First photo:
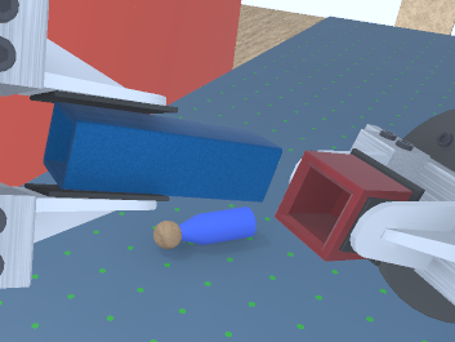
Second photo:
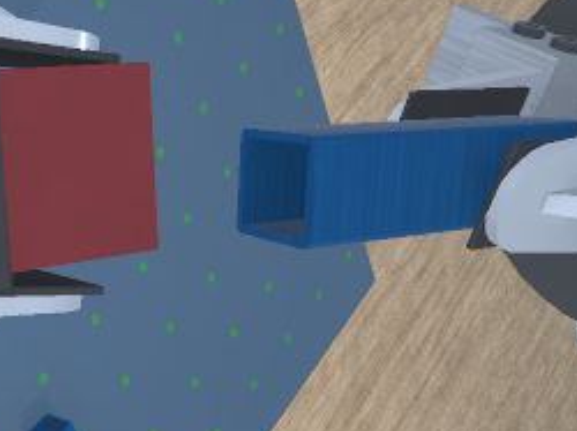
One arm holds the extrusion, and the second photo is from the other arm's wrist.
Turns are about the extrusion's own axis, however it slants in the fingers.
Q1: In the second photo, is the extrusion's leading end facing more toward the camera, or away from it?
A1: toward
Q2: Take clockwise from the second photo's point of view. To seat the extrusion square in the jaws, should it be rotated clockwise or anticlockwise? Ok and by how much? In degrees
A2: 19.3 deg clockwise
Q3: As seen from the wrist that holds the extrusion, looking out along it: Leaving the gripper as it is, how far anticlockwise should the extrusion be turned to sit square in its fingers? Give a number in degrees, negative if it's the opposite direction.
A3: 19.3
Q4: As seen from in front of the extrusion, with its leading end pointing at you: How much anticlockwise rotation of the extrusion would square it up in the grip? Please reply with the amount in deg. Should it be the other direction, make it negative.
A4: -19.3
